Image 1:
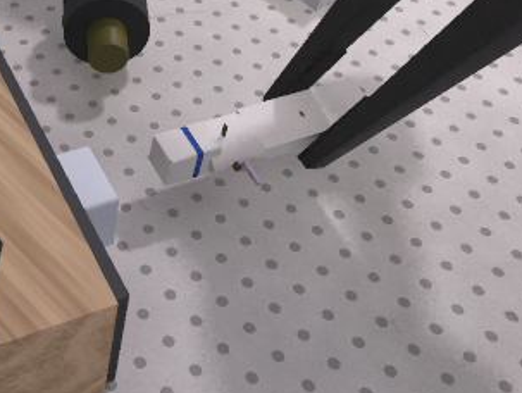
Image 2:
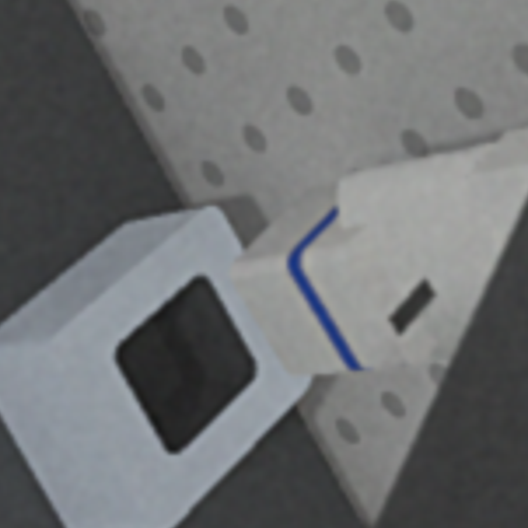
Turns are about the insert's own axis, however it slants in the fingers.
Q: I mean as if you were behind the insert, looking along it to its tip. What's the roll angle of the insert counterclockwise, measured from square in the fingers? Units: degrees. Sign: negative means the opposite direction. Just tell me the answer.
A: -8
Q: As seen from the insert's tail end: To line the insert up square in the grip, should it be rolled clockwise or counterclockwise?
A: counterclockwise
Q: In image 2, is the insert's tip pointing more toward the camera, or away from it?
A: away
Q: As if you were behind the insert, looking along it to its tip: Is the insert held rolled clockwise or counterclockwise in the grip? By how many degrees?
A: clockwise, 8 degrees
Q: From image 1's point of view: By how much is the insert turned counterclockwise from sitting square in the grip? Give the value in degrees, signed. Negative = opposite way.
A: 8
